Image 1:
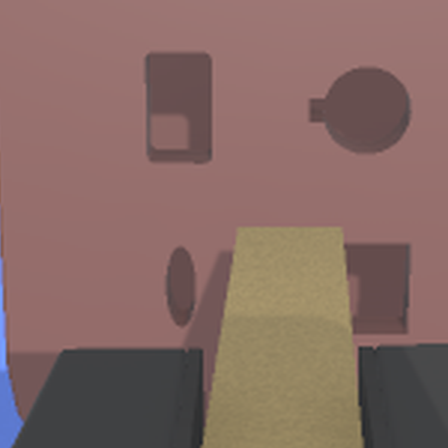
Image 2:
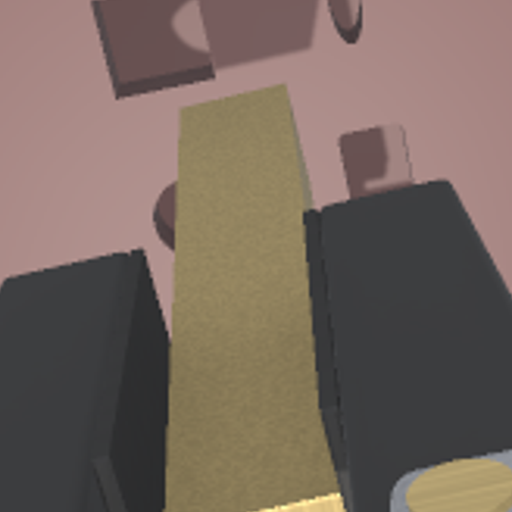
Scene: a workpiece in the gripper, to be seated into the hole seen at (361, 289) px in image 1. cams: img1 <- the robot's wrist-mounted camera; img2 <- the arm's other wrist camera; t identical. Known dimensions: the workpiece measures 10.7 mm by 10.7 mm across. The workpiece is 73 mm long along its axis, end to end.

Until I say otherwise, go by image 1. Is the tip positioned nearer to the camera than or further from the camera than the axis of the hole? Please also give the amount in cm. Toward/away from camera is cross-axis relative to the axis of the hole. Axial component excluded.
Nearer, 0.87 cm
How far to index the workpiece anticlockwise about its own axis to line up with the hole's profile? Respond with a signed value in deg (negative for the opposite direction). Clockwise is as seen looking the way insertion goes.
-1
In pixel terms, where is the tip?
(290, 277)
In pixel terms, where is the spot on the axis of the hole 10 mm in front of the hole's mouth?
(366, 318)
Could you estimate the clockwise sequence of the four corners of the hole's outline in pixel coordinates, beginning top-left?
(314, 242), (411, 243), (407, 334), (312, 333)
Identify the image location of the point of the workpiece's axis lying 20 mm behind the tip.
(288, 337)
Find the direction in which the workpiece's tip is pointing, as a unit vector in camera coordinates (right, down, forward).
[0.00, -0.33, 0.95]
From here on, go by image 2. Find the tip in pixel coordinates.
(245, 145)
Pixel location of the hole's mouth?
(153, 40)
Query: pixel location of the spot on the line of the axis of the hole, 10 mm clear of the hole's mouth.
(148, 64)
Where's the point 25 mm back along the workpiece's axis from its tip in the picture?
(253, 247)
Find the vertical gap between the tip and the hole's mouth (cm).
1.91 cm
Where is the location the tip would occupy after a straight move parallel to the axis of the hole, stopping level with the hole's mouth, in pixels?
(246, 91)
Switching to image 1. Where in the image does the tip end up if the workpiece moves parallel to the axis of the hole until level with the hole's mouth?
(288, 224)
